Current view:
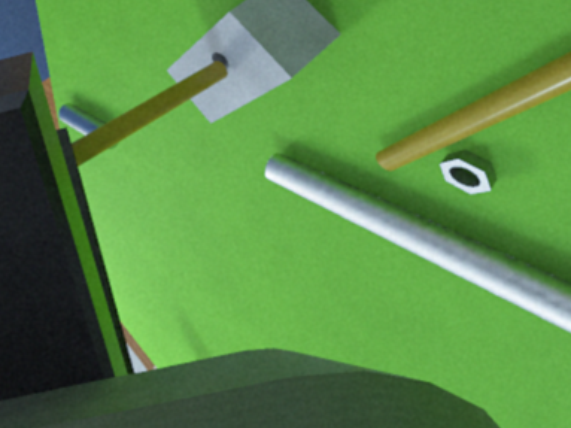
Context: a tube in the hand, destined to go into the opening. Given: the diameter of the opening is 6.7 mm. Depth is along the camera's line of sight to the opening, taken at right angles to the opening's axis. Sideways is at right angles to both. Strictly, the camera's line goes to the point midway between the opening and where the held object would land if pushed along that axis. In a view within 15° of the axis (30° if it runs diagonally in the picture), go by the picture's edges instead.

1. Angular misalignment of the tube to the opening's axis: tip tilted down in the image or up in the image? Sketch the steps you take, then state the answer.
Tip at (219, 69)
50 mm back along its center line: (101, 139)
If it were straight, that would be at (107, 157)
The difference has a component of 18.2 px up in the image
At about 3.69 px/mm, that's 18.2 / 3.69 = 4.9 mm
Its tail end leans asin(4.9 / 50) = 6° that way, so its tip points down in the image
Answer: Down
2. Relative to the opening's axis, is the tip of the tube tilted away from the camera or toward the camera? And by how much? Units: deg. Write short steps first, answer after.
Tip at (219, 69)
50 mm back along its center line: (101, 139)
If it were straight, that would be at (107, 157)
The difference has a component of 4.1 px toward the camera
At about 1.24 px/mm, that's 4.1 / 1.24 = 3.3 mm
Its tail end leans asin(3.3 / 50) = 4° that way, so its tip points away from the camera
Answer: Away, 4°
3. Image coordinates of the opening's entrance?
(220, 61)
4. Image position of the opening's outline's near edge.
(225, 57)
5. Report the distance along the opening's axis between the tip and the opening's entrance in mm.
1.9 mm
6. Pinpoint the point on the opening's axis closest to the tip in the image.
(216, 63)
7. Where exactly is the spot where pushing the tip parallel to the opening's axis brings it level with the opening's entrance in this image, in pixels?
(223, 66)
